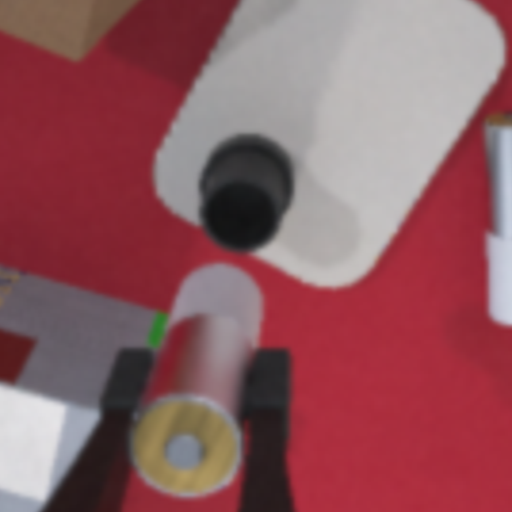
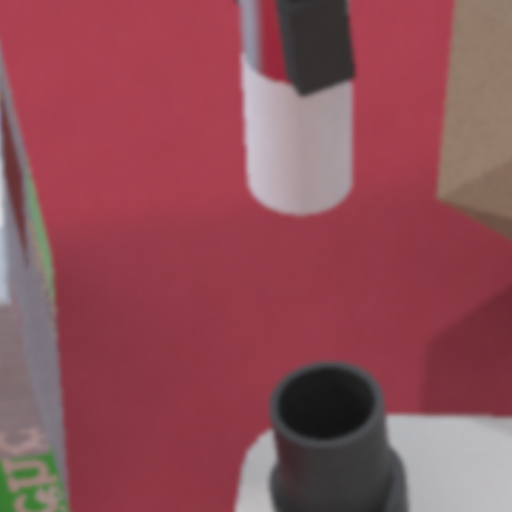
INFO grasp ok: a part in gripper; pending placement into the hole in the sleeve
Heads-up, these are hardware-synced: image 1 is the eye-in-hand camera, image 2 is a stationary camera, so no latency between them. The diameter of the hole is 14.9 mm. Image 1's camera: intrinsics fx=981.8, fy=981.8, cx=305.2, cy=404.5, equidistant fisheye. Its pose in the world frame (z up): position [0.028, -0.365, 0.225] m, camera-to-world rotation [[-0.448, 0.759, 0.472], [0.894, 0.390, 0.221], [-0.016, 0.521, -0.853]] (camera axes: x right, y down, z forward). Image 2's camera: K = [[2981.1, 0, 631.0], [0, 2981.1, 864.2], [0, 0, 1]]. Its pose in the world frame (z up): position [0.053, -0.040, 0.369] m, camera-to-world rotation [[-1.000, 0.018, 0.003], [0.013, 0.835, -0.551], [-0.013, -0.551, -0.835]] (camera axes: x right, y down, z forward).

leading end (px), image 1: [220, 303]
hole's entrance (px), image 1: [240, 215]
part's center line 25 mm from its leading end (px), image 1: [205, 364]
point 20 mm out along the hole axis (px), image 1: [232, 251]
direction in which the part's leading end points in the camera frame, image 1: [0.01, -0.45, 0.89]
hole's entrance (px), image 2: [326, 403]
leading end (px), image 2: [300, 180]
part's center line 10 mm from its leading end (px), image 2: [298, 124]
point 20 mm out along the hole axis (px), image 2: [312, 310]
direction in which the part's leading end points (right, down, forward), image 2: [-0.07, 0.58, 0.82]
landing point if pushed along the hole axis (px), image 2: [331, 401]
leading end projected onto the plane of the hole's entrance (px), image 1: [240, 211]
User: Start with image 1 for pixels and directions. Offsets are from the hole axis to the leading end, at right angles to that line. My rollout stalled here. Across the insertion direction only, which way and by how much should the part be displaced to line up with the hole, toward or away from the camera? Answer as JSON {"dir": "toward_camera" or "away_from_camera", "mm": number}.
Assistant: {"dir": "away_from_camera", "mm": 0.9}
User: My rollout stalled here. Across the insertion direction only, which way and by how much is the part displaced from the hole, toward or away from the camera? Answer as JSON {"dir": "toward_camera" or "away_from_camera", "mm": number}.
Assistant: {"dir": "toward_camera", "mm": 0.9}
